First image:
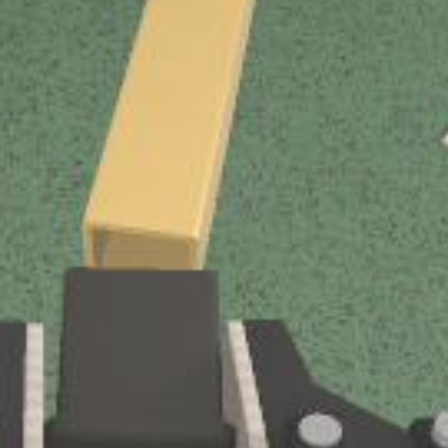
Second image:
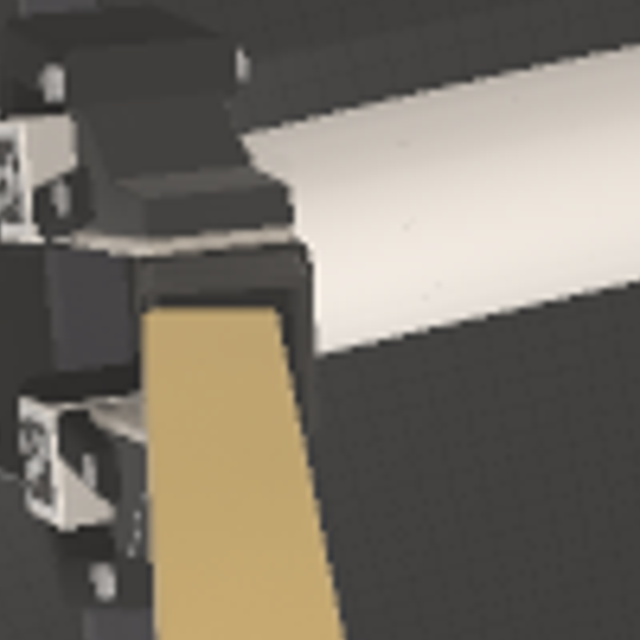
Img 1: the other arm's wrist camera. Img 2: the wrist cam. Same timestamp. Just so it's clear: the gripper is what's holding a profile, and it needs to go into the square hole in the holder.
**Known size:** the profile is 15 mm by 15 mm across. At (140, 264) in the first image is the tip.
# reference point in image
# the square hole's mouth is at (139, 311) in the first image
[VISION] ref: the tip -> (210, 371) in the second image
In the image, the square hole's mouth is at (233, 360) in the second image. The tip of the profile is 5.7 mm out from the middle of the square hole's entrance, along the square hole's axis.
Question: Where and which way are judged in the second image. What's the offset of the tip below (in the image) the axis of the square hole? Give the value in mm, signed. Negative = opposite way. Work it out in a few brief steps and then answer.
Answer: Tip at (210, 371), square hole at (233, 360)
Gap along the axis ≈ 5.7 mm
Pushed straight in, it lands at (209, 362)
Its miss has a component of 1.8 px down in the image
Scale that way ≈ 8.36 px/mm
Offset = 1.8 / 8.36 = 0.2 mm
So: +0.2

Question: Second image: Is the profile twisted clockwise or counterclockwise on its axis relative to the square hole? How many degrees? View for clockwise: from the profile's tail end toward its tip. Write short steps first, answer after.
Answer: Across its tip, its midline runs from (144, 373) to (277, 370)
Matched to the square hole, that would run from (144, 376) to (276, 367)
So it's rolled about 3° clockwise
So: clockwise, 3°

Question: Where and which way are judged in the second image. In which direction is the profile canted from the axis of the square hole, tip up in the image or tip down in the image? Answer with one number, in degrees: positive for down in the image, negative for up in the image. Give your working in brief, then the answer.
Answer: Tip at (210, 371)
50 mm back along its center line: (234, 569)
If it were straight, that would be at (226, 475)
The difference has a component of 96.3 px down in the image
At about 10.4 px/mm, that's 96.3 / 10.4 = 9.3 mm
Its tail end leans asin(9.3 / 50) = 11° that way, so its tip points up in the image
So: -11
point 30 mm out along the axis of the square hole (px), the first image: (140, 141)
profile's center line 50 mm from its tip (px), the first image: (199, 18)
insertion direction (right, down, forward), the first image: [-0.05, 0.86, -0.50]
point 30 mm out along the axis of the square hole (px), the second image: (244, 414)
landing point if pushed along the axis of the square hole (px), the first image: (140, 299)
